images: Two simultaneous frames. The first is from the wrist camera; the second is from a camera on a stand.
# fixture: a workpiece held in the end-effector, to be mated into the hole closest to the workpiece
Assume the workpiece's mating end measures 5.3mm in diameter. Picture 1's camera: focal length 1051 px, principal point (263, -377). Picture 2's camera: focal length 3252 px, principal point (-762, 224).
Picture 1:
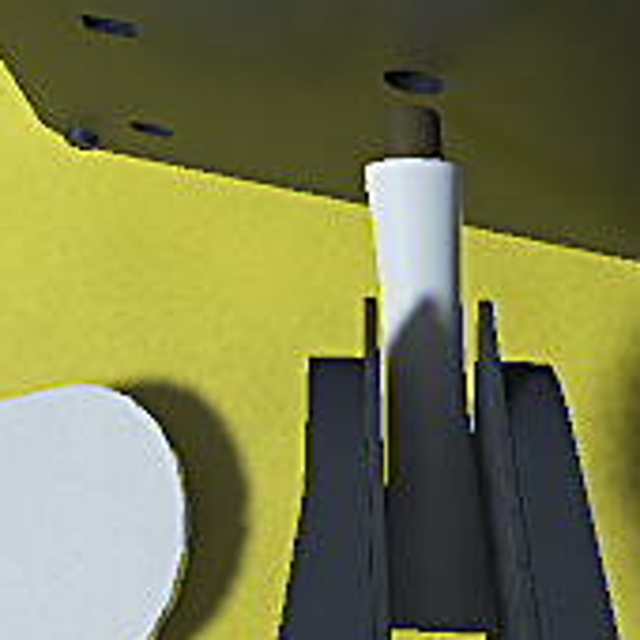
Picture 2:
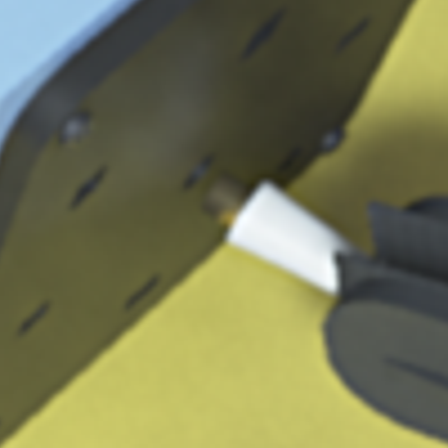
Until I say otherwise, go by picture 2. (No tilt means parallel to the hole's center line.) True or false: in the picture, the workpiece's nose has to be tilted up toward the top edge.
True
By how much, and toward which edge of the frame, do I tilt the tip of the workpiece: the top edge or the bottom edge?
8° toward the top edge
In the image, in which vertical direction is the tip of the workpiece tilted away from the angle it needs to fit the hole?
Down
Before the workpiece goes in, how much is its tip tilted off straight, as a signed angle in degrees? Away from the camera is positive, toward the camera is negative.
-6°
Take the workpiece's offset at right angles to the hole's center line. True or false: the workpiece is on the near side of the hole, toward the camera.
False
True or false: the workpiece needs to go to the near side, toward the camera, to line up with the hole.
True
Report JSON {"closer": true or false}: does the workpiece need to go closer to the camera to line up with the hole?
{"closer": true}
